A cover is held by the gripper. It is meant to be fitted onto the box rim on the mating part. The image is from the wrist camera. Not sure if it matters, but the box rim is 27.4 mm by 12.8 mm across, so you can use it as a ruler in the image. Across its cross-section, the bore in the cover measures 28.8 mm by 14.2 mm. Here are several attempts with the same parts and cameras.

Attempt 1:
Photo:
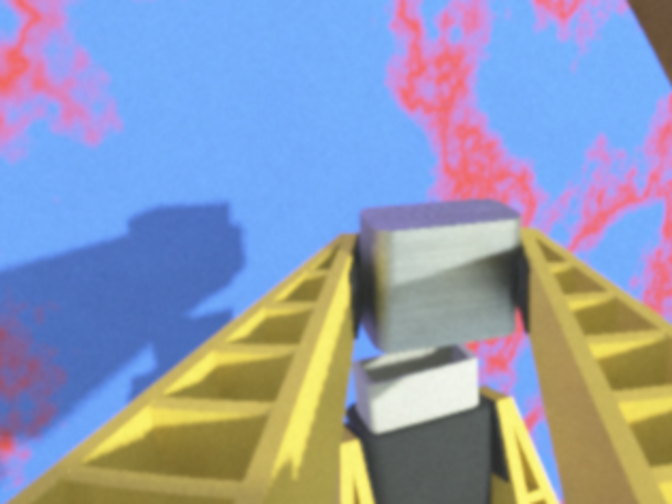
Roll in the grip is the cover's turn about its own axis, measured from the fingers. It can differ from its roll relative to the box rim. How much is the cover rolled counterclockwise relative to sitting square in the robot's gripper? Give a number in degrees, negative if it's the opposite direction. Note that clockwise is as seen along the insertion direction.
19
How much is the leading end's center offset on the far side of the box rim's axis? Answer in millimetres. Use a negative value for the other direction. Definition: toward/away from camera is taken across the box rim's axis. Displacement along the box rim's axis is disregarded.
-6
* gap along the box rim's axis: 11 mm

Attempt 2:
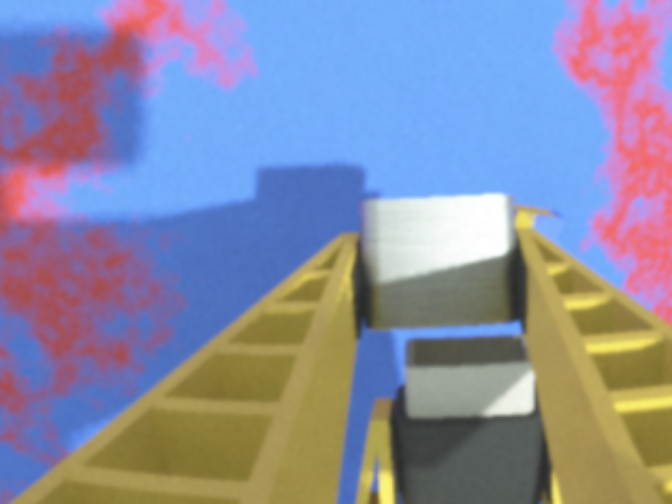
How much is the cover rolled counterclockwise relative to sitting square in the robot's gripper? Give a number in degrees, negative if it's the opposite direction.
3
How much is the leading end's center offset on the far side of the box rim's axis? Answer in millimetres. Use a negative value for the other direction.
1
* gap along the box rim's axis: 7 mm

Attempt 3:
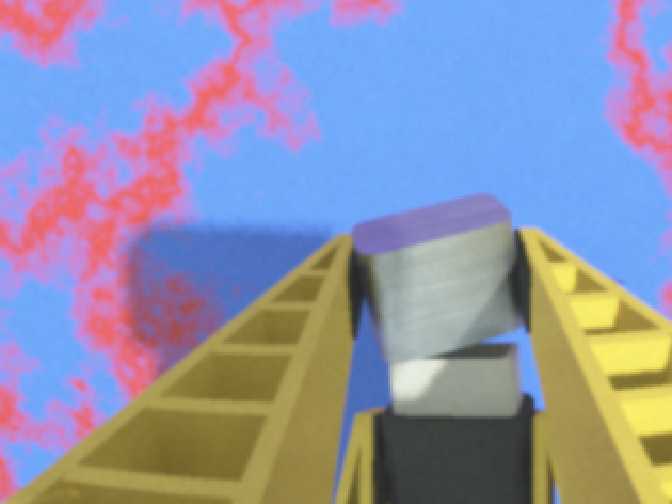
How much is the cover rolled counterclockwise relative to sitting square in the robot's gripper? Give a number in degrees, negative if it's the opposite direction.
15
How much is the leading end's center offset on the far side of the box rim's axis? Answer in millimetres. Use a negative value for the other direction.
3
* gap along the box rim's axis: 4 mm

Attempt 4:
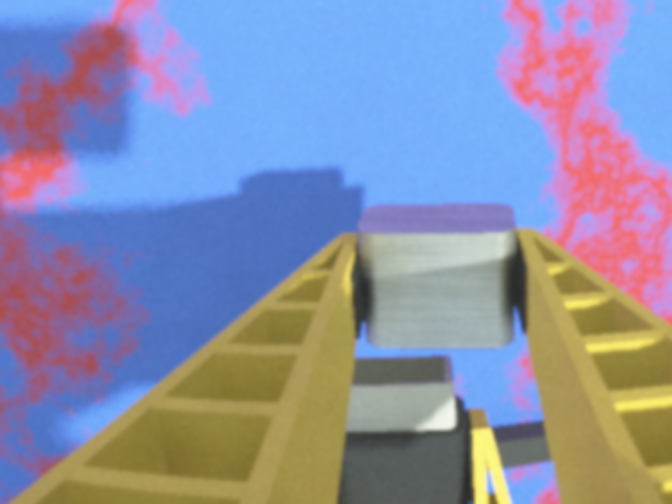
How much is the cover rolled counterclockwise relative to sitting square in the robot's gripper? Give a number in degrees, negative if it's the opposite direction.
-4
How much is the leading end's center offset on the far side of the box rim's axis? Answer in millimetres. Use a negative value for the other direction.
-4
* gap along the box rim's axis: 13 mm

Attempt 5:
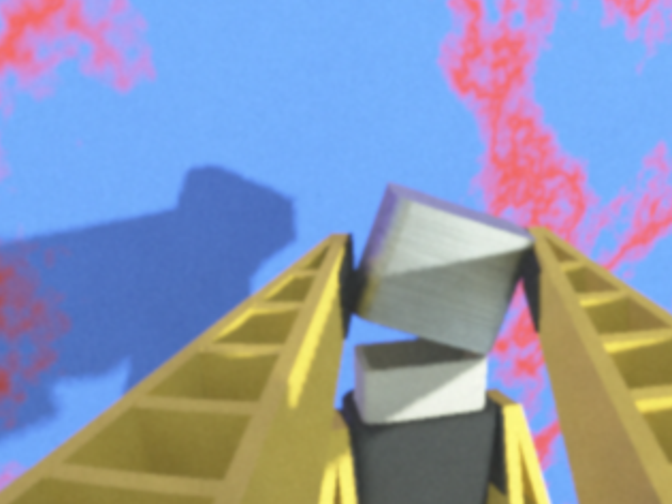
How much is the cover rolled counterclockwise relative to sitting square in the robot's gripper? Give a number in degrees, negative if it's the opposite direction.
10
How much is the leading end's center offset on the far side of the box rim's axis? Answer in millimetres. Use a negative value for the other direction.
2
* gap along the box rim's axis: 6 mm

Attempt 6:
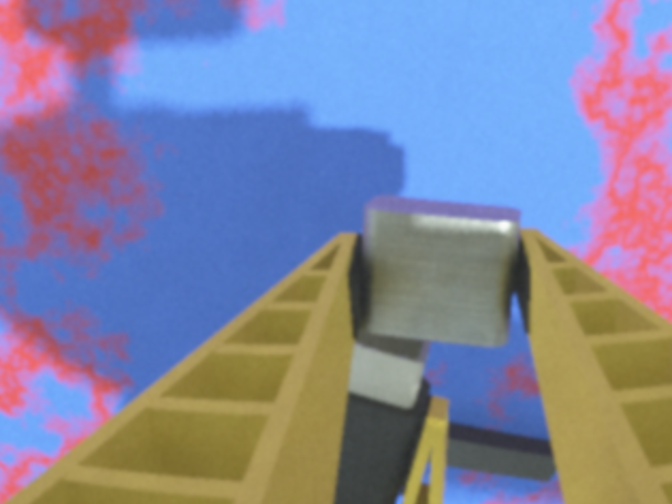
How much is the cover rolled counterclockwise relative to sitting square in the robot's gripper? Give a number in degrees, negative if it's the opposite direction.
-8
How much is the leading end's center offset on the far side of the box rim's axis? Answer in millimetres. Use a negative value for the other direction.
-5
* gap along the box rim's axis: 9 mm

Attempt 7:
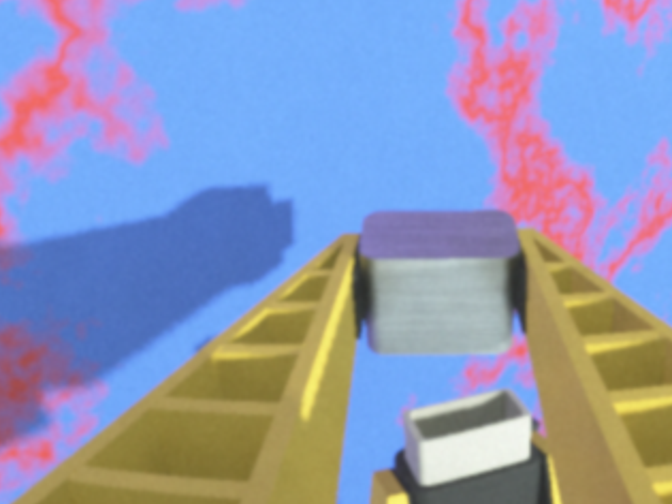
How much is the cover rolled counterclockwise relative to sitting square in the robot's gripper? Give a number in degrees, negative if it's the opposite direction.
0
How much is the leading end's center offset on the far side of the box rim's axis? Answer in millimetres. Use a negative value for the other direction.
8
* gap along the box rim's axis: 18 mm

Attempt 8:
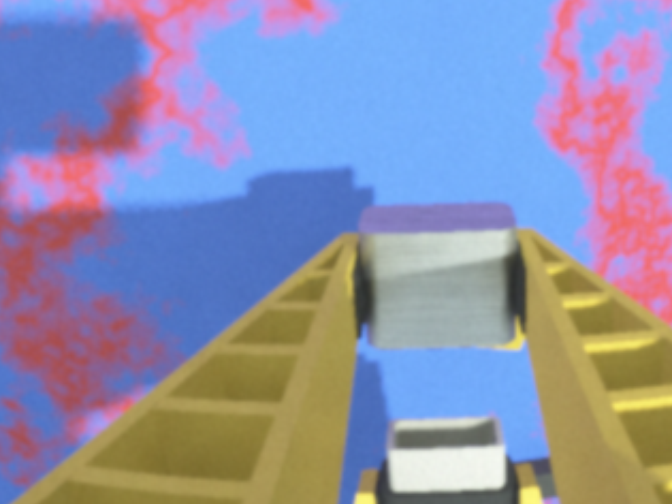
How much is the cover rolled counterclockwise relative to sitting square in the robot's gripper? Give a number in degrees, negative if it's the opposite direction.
0
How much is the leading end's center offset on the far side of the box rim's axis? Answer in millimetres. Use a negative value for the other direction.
0
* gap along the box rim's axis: 29 mm
